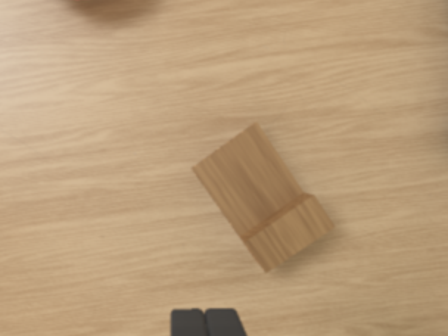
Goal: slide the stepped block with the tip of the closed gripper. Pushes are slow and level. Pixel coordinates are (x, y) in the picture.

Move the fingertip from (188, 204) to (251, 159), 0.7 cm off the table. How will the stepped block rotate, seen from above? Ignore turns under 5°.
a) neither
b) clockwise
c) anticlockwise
b
